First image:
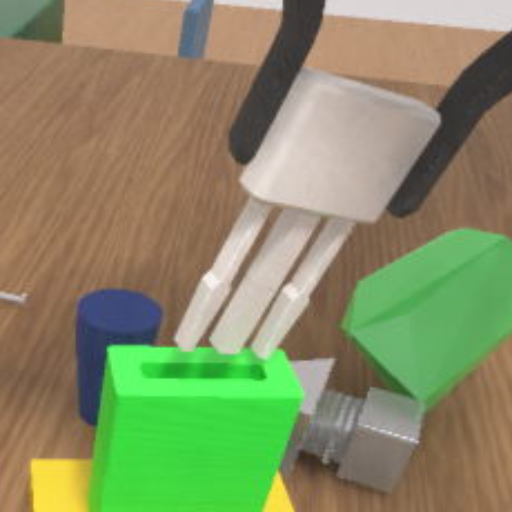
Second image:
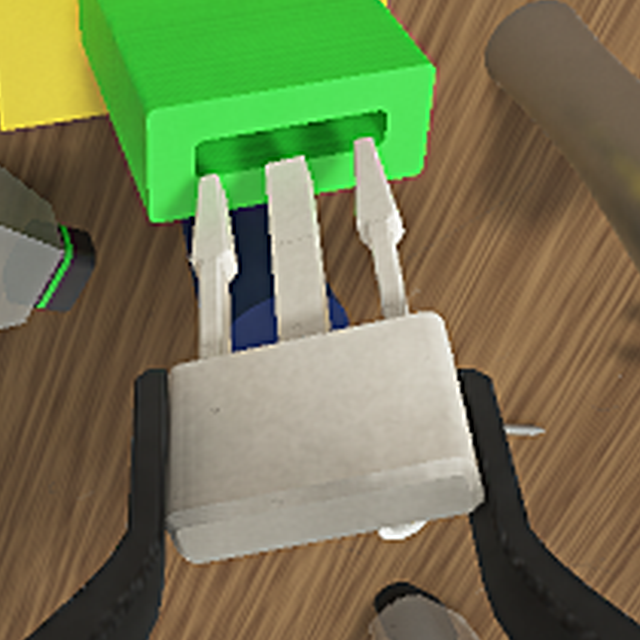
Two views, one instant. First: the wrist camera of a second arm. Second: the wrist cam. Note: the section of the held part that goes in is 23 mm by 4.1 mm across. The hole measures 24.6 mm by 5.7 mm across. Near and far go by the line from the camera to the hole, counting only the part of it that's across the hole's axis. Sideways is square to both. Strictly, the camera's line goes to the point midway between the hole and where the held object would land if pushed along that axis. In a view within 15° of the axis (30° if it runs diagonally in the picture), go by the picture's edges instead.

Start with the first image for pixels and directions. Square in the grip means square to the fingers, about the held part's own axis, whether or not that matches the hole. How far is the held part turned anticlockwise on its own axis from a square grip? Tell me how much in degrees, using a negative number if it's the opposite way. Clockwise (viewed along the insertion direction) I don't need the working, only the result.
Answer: 17.0
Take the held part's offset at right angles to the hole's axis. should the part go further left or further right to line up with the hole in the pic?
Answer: further left
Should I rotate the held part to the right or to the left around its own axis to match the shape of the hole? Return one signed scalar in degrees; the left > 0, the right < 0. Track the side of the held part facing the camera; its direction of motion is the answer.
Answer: 17.0
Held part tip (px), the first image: (222, 349)
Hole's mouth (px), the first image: (203, 371)
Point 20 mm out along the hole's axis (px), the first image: (225, 276)
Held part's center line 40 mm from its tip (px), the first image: (345, 140)
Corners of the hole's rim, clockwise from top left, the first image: (138, 362), (261, 363), (268, 380), (142, 378)
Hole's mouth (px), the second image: (292, 144)
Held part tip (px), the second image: (288, 170)
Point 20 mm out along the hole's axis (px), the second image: (354, 252)
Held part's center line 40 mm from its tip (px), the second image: (316, 448)
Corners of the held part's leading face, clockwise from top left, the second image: (198, 177), (371, 136), (379, 163), (208, 203)
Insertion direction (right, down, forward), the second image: [-0.27, -0.53, 0.80]
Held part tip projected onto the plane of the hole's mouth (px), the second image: (273, 143)
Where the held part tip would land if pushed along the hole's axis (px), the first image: (216, 373)
